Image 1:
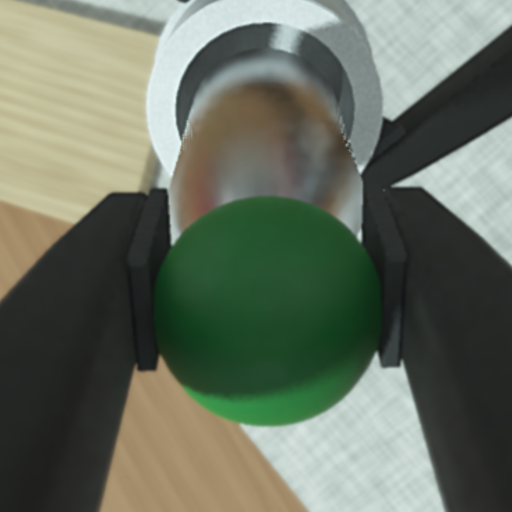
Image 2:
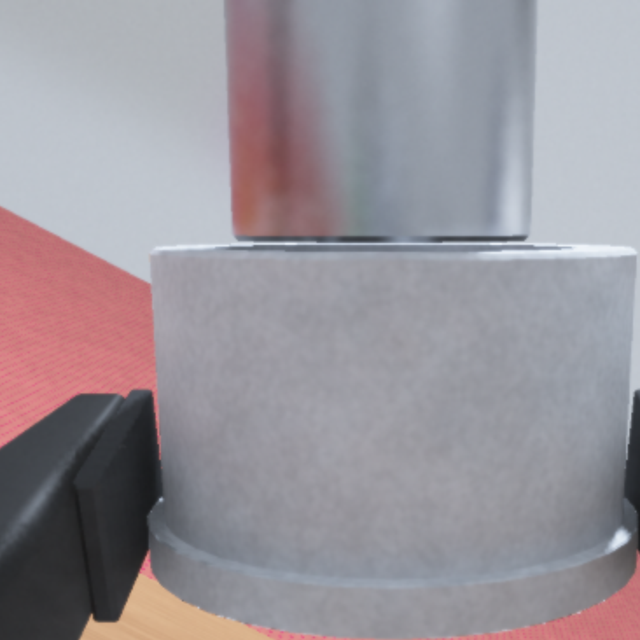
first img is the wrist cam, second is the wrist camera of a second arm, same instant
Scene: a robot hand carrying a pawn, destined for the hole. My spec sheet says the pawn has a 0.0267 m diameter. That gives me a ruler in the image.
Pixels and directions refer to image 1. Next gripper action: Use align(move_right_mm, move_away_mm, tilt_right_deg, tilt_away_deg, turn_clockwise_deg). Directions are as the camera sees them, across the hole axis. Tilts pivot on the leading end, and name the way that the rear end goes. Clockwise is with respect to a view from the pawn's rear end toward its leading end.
align(0.0, -1.3, 0, 0, 0)
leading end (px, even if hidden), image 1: (264, 121)
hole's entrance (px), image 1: (264, 113)
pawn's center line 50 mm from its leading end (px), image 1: (266, 239)
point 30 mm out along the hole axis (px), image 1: (265, 171)
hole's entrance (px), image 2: (393, 247)
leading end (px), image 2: (381, 240)
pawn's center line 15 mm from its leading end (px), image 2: (381, 63)
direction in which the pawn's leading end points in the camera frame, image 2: [0.00, 0.97, 0.23]
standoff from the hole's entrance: 0.6 mm
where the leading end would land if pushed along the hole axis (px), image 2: (381, 247)
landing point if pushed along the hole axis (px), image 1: (264, 120)
